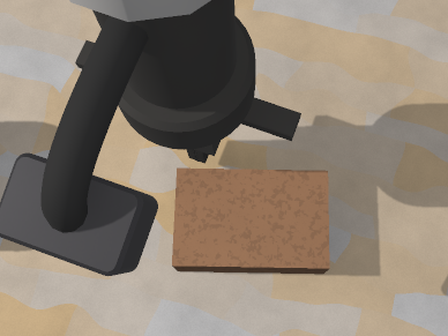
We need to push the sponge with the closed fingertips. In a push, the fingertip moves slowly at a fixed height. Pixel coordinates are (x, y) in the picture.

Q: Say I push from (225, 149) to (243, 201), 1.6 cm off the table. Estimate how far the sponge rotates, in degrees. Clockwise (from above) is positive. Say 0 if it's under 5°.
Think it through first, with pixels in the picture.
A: In the picture, it goes mostly down.
The center of mass is at (251, 221).
The push's line passes through the center of mass.
Pushing down, through the center of mass, slides it with almost no turn.
Answer: 0
